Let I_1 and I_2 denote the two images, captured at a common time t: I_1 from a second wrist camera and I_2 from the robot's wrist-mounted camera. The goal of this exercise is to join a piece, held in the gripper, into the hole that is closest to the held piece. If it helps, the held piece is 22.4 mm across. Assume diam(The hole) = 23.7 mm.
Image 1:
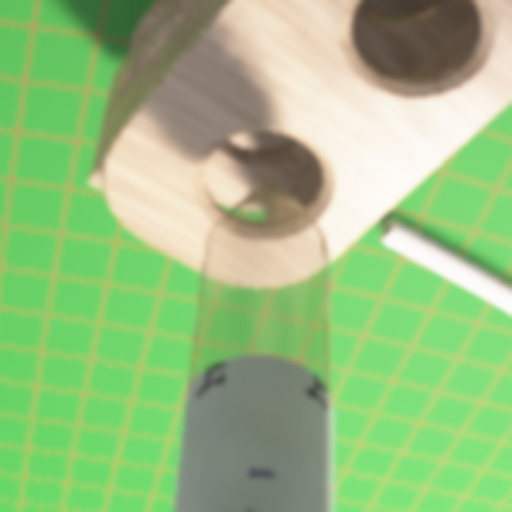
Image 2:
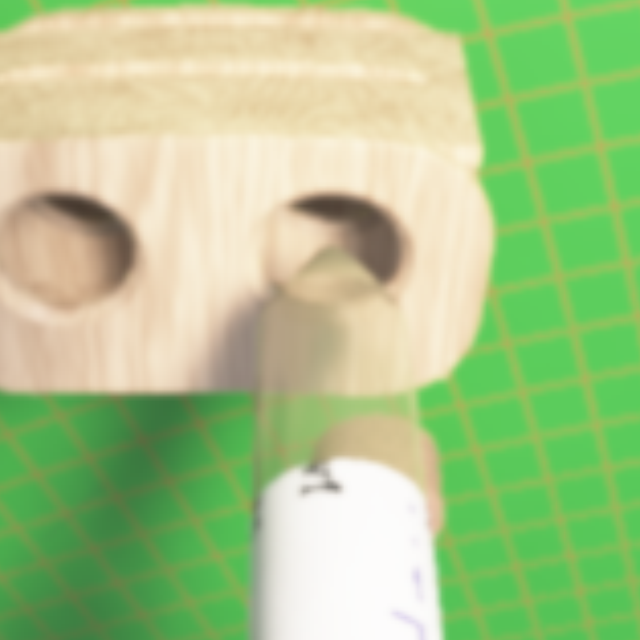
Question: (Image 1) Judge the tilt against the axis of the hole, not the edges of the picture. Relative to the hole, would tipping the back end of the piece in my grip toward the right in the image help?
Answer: Yes
